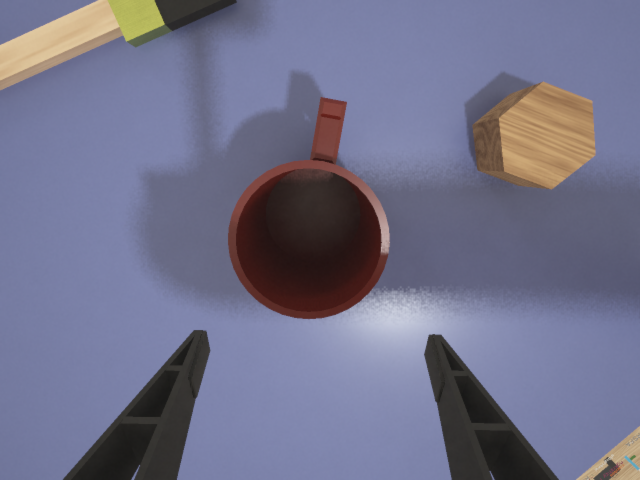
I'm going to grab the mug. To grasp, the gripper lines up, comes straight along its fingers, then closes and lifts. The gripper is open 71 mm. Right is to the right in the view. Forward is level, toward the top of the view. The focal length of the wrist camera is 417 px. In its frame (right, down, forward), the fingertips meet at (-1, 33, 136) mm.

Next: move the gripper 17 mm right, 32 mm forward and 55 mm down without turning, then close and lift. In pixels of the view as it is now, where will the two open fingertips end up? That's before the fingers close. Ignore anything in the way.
(276, 221) and (437, 224)

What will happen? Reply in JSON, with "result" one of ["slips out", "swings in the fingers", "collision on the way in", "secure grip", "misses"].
{"result": "secure grip"}
